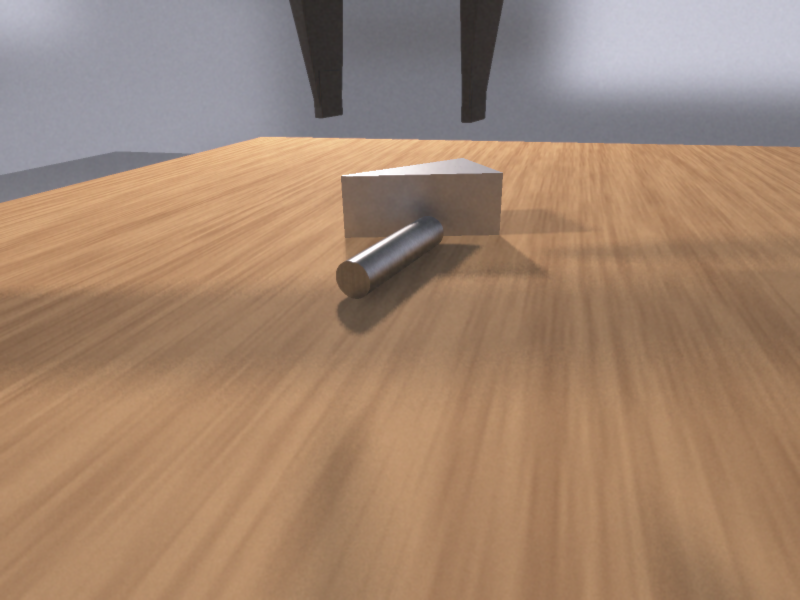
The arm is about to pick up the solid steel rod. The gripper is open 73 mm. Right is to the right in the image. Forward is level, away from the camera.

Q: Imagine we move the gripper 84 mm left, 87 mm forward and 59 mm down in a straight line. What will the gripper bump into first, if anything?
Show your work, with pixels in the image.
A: Path of the gripper's tip: [396, 118] to [275, 200]
Height above the table: 78 mm to 19 mm
After 106 mm, a finger hits the triangular solid steel block at [353, 175].
Answer: The triangular solid steel block
